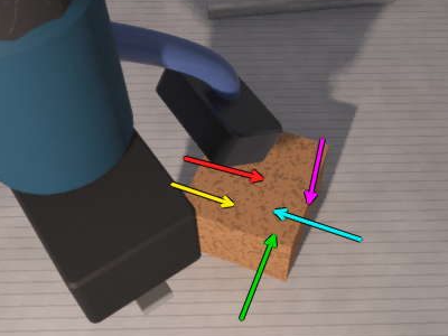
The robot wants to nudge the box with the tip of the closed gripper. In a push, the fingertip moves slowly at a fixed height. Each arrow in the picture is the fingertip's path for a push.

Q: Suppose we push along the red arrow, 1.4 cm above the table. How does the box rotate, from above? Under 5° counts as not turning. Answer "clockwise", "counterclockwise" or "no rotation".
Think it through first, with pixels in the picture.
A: The push goes from [185, 158] to [261, 178].
In the picture, it goes mostly right.
The center of mass is at [255, 196]. Projected to the push's height, it's at [255, 205].
The push's line passes above the center of mass.
Pushing right, above the center of mass, turns it clockwise.
Answer: clockwise
